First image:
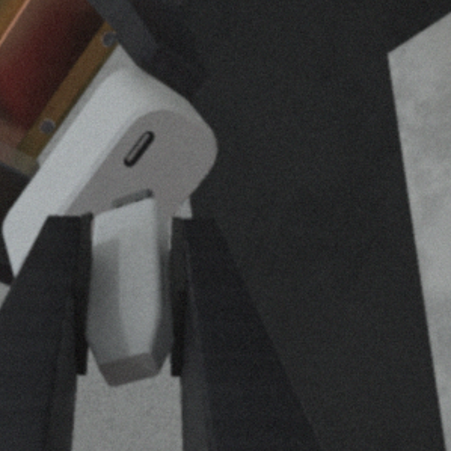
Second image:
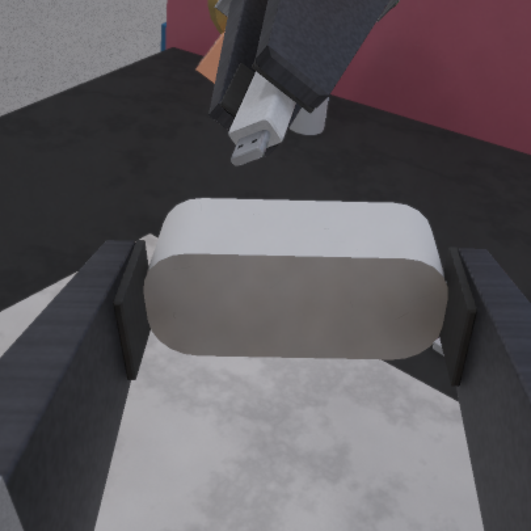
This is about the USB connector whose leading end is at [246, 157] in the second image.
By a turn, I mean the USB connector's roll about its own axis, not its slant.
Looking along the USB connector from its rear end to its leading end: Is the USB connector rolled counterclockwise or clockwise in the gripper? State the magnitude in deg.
22° counterclockwise
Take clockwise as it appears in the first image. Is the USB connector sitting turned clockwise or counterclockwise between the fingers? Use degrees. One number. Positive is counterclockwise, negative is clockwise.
22
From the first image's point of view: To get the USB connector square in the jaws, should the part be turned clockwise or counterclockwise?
clockwise
